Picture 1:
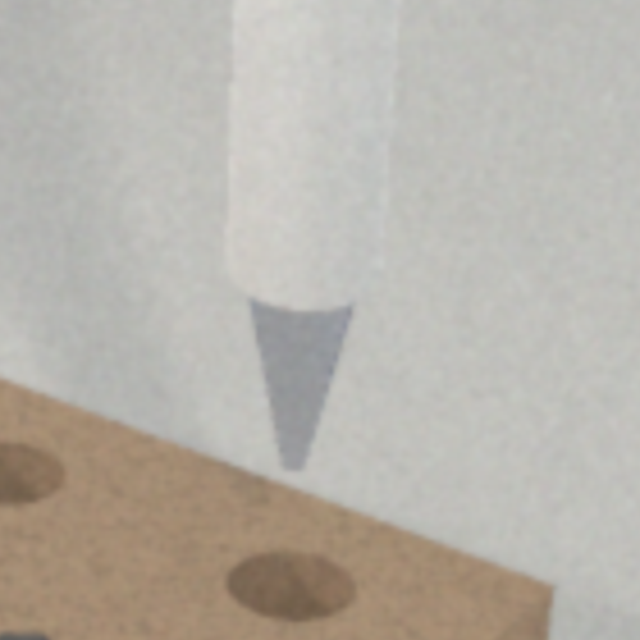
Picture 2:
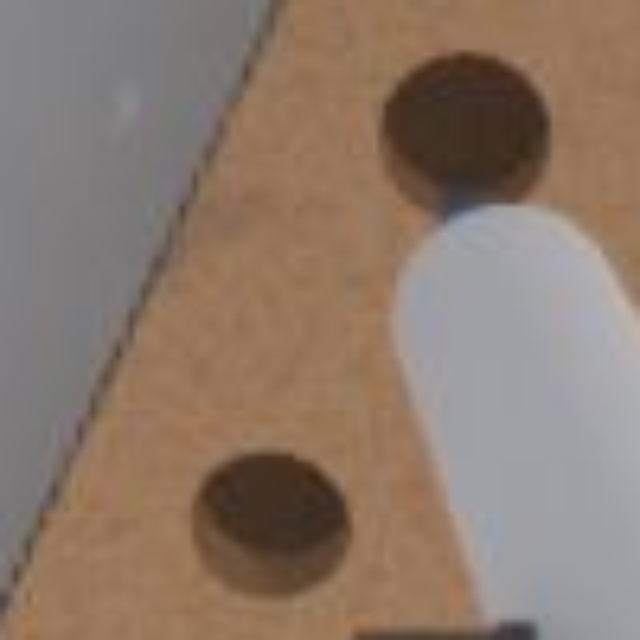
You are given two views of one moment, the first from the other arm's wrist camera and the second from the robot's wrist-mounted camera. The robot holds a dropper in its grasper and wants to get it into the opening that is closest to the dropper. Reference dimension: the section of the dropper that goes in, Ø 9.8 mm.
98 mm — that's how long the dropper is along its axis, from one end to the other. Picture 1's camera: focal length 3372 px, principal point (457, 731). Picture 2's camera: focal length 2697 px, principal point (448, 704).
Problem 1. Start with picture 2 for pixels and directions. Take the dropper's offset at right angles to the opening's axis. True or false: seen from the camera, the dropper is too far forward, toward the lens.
False
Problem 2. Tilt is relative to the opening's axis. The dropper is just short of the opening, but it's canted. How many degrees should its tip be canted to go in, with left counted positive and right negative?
-9°
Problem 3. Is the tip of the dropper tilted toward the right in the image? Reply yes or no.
no
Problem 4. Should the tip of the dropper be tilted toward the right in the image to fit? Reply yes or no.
yes
